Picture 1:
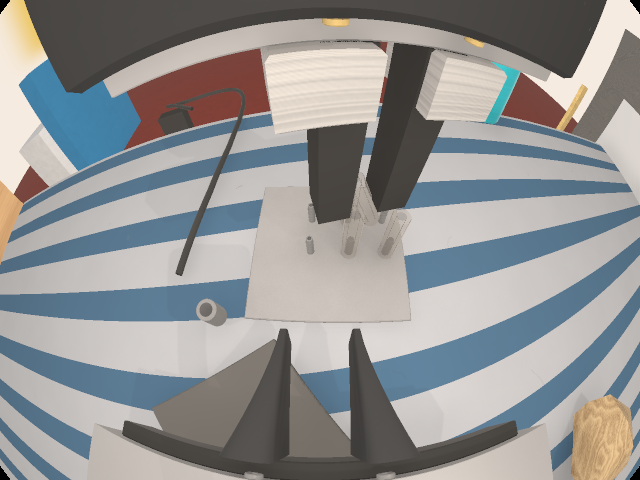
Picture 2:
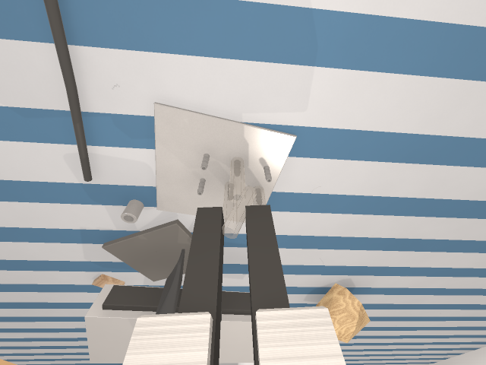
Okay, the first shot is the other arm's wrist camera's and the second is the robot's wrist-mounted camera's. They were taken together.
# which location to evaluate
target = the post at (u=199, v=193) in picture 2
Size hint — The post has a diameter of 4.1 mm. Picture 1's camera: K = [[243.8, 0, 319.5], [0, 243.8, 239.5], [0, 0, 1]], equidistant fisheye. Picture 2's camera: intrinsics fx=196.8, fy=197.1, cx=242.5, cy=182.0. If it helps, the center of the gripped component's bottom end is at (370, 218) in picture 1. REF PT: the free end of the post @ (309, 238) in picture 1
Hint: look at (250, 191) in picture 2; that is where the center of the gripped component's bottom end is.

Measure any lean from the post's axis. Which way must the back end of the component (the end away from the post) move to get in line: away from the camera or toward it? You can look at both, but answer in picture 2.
Toward it
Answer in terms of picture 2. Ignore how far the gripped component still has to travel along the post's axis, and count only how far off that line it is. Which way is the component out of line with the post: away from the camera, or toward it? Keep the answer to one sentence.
It is out of line toward the camera.
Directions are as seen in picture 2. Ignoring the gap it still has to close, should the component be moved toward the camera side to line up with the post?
No
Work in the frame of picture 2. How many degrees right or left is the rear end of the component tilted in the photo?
21° left.
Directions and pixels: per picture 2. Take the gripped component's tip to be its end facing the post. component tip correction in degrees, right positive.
-21
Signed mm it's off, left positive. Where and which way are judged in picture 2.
-32.4 mm
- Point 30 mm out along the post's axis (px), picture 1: (305, 200)
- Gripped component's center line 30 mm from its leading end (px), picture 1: (356, 185)
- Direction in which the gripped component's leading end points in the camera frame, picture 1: [0.37, 0.37, 0.85]
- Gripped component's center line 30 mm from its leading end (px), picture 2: (232, 226)
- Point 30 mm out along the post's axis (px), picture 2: (191, 231)
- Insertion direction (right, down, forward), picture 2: [-0.02, -0.62, 0.78]
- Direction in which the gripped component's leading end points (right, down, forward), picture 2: [0.35, -0.59, 0.73]
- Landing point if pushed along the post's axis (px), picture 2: (250, 189)
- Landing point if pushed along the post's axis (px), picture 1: (370, 220)
